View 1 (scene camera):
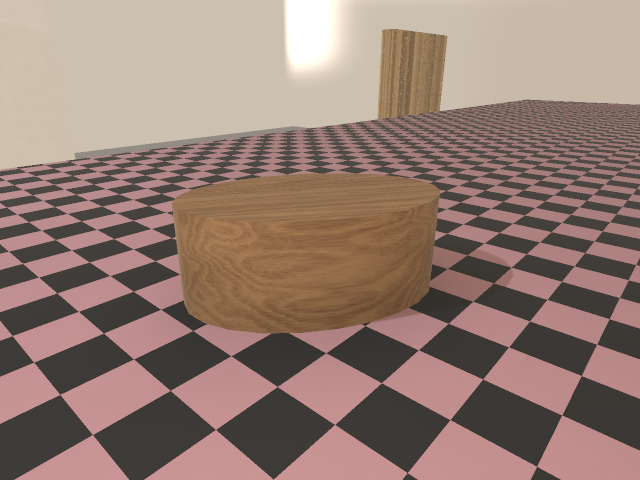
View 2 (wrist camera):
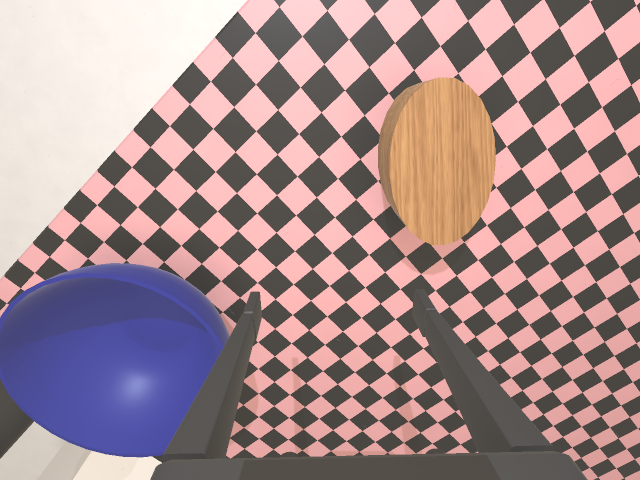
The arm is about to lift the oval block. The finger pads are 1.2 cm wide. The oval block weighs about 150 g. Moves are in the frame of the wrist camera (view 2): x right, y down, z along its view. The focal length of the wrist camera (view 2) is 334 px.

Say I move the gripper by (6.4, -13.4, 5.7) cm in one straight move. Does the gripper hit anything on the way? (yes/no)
yes

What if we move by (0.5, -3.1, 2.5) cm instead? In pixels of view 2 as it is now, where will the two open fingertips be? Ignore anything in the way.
(277, 241) and (409, 239)

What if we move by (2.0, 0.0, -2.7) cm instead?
(298, 317) and (479, 314)

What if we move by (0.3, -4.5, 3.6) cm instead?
(275, 218) and (400, 216)

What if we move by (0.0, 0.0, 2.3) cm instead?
(268, 296) and (401, 294)
